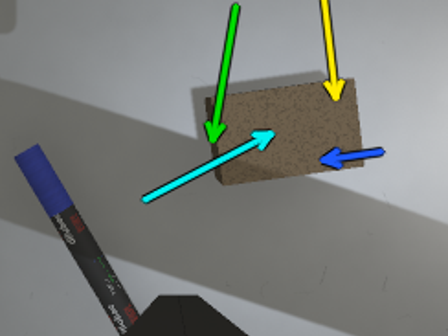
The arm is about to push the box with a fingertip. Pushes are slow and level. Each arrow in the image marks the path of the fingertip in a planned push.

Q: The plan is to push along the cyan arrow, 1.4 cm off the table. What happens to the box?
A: It slides along with almost no turn.

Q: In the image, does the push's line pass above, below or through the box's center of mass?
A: Through it

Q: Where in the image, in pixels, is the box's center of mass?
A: [280, 130]

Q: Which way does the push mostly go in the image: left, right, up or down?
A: right
